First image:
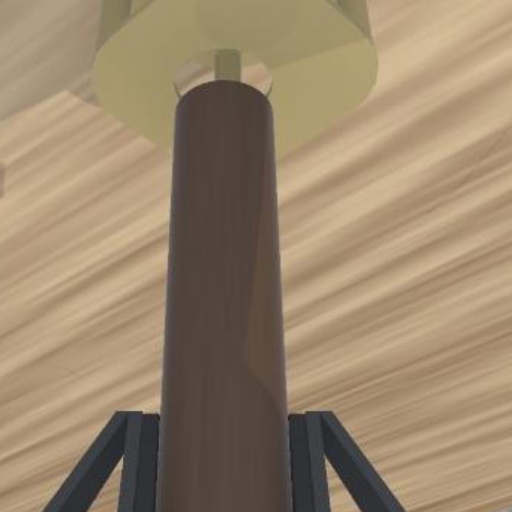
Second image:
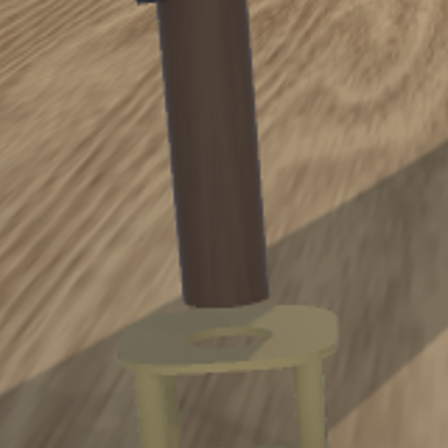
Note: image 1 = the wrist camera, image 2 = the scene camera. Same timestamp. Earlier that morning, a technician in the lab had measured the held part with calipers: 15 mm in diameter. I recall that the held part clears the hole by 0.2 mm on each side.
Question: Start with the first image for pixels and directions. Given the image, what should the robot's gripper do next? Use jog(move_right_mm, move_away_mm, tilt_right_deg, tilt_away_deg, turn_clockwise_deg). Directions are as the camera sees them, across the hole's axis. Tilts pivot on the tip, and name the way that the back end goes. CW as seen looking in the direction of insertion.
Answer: jog(-0.1, 0.0, 0, 0, 0)

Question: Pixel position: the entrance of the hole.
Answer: (223, 85)

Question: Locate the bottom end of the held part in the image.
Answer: (224, 116)

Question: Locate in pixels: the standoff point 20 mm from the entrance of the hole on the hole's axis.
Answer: (223, 181)

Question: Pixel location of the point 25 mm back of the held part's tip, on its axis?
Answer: (224, 247)

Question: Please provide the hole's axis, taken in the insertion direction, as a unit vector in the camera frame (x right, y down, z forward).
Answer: [0.00, -0.70, 0.71]

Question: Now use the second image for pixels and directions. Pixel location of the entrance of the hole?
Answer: (229, 337)

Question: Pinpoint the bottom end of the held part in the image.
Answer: (226, 298)

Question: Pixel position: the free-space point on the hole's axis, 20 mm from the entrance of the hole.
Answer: (219, 221)

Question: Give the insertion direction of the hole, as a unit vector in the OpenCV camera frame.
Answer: [0.06, 0.92, 0.39]

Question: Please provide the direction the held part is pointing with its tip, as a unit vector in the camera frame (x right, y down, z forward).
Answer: [0.06, 0.92, 0.39]

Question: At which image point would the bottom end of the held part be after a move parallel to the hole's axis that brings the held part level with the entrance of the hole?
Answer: (229, 337)

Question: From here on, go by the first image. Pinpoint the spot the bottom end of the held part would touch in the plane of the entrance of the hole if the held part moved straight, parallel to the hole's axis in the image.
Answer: (224, 85)

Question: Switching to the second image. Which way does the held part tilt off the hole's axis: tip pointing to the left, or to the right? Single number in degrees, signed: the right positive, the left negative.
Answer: 0
